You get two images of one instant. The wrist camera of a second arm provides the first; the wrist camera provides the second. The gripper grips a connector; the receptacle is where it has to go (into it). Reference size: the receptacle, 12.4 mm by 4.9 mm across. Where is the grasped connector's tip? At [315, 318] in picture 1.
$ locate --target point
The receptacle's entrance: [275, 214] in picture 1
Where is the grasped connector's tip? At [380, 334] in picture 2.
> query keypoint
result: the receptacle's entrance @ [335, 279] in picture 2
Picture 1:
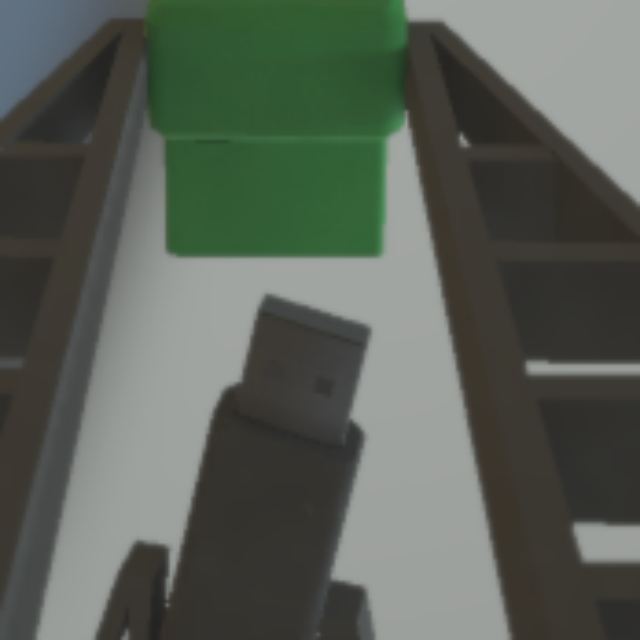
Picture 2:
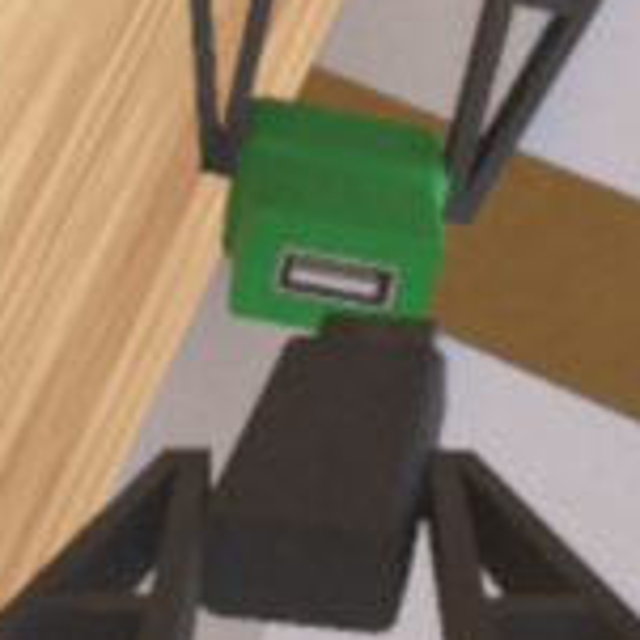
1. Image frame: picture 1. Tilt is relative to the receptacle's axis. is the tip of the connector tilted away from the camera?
yes
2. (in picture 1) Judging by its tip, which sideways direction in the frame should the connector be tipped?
Left
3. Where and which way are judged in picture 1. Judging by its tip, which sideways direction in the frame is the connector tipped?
Right
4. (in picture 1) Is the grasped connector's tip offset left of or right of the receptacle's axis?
right
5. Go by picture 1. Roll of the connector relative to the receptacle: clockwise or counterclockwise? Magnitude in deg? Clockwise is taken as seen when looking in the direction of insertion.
counterclockwise, 13°
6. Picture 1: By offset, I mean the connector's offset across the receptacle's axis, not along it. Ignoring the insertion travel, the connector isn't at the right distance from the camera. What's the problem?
It's too close to the camera.
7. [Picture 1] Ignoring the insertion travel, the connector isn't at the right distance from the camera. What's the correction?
Move it farther from the camera.
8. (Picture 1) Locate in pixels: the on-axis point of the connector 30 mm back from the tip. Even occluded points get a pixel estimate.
[253, 572]
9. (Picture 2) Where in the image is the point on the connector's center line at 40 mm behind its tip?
[316, 518]
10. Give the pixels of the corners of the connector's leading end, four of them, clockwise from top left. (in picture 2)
[324, 309], [438, 318], [437, 359], [323, 349]
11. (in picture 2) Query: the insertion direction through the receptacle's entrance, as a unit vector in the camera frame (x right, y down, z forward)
[0.00, -0.42, 0.91]
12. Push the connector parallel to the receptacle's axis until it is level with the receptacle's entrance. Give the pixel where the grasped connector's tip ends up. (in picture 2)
[375, 276]
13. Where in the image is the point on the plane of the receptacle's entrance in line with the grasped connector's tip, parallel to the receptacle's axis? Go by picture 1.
[316, 222]
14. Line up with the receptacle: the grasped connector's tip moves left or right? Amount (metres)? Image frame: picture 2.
left, 0.004 m
